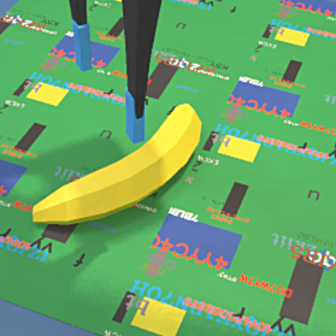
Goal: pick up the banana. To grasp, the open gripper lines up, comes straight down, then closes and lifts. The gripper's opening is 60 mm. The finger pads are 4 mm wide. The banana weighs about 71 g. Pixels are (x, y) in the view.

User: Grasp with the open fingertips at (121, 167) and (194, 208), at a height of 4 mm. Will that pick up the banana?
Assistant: Yes
